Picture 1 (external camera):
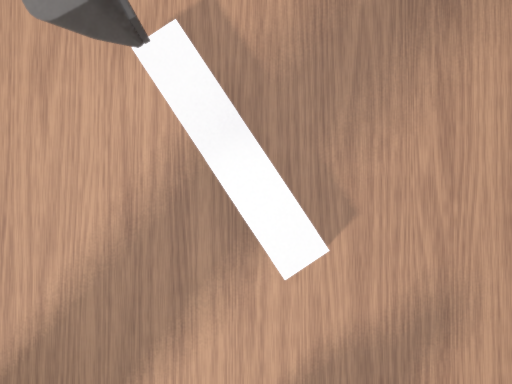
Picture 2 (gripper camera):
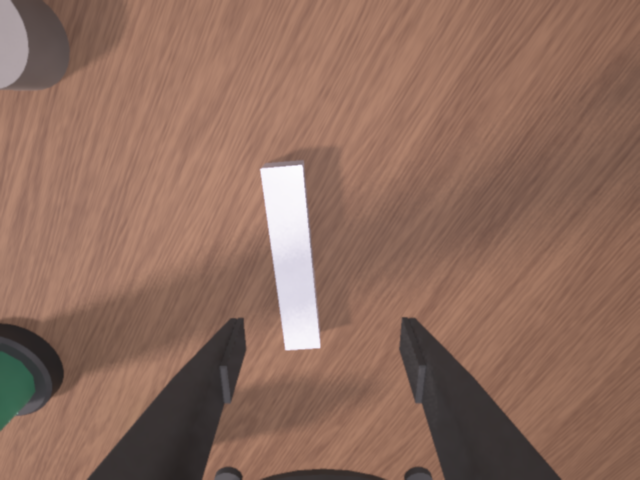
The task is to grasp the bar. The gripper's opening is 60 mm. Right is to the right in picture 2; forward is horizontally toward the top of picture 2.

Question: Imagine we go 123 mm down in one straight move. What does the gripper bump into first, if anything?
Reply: Nothing
